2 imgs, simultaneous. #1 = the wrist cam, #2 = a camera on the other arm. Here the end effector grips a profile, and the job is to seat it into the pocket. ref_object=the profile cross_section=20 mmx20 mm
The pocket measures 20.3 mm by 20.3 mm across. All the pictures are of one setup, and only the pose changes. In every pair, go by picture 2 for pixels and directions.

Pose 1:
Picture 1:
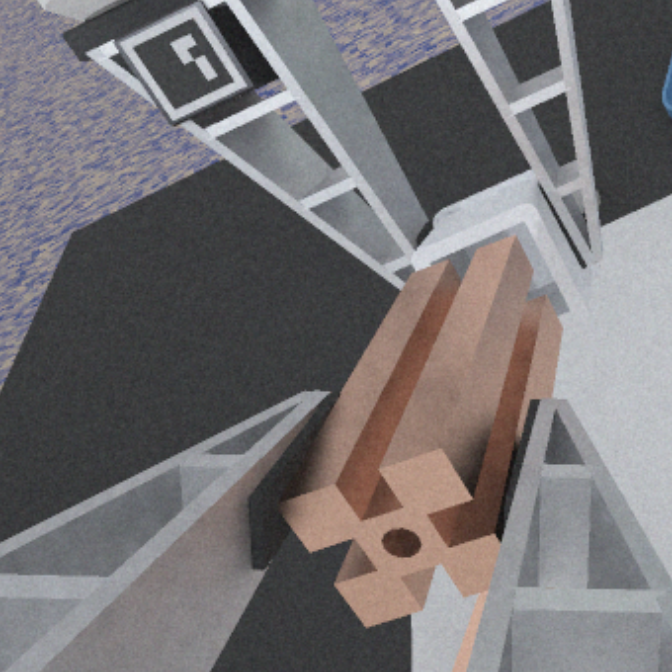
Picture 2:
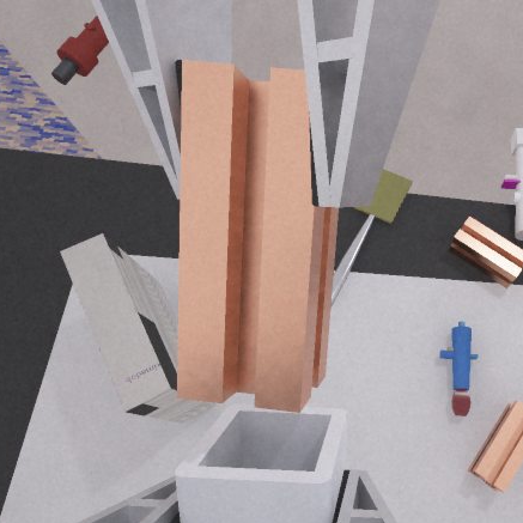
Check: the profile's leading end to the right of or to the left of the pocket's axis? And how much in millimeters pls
Left, 1.8 mm

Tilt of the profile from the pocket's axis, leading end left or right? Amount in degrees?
Left, 5°
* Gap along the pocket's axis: 12.0 mm

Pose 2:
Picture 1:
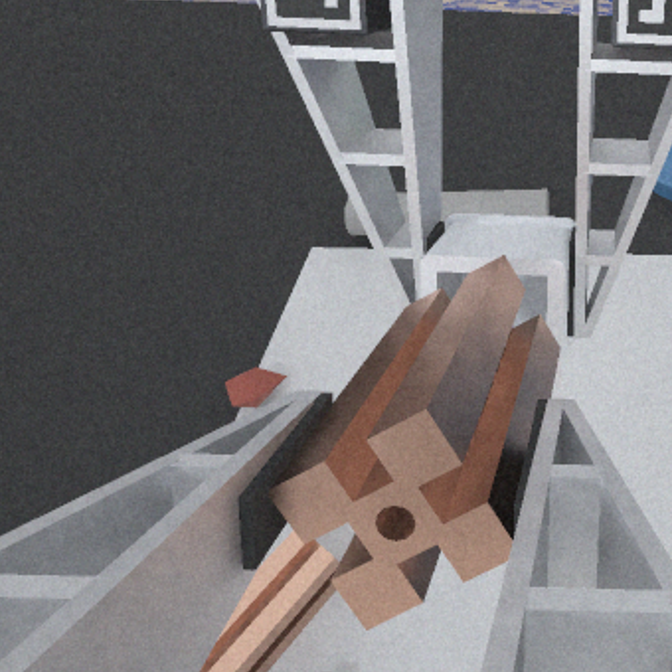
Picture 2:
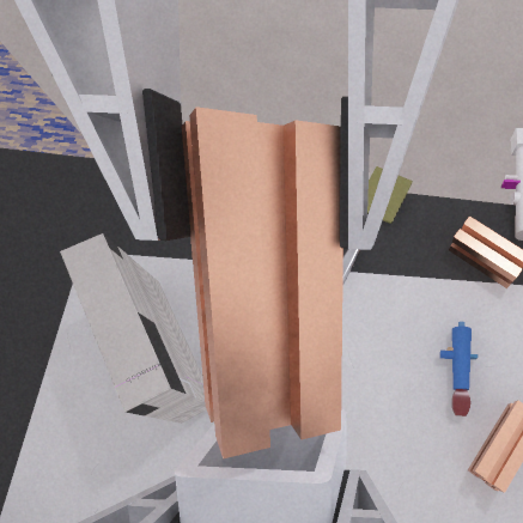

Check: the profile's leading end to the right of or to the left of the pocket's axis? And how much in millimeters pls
Left, 0.2 mm

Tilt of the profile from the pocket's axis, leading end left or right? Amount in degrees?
0°
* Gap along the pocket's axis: 5.6 mm

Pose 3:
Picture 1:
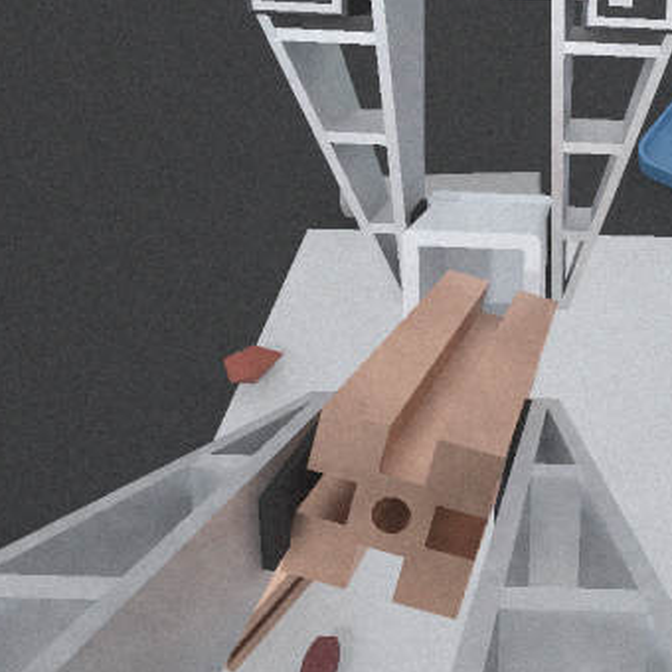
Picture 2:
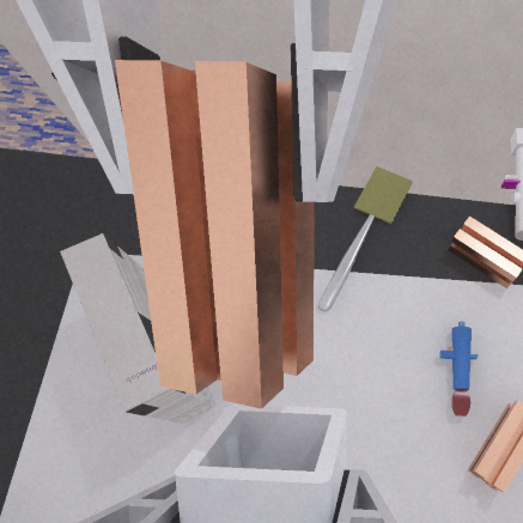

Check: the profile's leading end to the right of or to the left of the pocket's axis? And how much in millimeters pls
Left, 4.8 mm

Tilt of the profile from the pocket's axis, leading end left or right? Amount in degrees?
0°
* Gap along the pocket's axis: 12.6 mm
